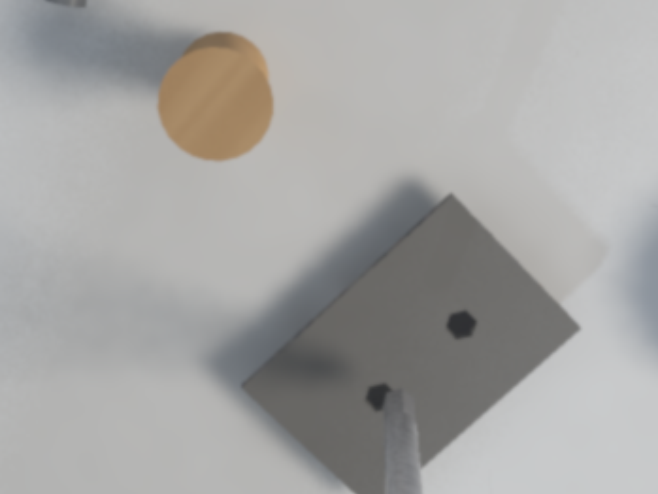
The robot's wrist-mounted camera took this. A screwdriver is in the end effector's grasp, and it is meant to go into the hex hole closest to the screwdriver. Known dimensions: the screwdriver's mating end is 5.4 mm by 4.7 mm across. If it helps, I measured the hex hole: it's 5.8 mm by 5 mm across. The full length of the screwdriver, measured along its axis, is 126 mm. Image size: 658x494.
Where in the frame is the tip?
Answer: [398, 401]
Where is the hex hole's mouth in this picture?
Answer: [380, 397]
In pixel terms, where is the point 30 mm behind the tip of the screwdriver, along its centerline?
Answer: [403, 487]
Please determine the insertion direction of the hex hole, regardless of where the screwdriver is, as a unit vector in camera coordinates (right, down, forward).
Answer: [-0.05, -0.28, 0.96]
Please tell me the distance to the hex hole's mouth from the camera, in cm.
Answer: 23.7 cm
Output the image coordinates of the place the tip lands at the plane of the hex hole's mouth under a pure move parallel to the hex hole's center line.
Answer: [394, 380]
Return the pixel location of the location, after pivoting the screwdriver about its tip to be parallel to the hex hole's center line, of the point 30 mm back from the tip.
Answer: [414, 483]
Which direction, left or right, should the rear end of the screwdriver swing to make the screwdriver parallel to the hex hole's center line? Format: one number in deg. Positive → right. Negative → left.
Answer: 3
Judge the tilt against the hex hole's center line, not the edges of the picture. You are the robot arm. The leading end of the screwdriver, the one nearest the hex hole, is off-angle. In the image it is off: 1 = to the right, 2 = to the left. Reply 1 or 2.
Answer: 1
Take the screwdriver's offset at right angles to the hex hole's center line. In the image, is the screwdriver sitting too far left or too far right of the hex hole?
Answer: Right
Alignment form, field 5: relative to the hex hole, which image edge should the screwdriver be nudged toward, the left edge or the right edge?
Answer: Left edge
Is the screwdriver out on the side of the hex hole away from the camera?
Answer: No
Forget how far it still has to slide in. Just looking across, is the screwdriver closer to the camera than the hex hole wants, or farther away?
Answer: closer
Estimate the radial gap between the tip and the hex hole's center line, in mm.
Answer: 4.0 mm
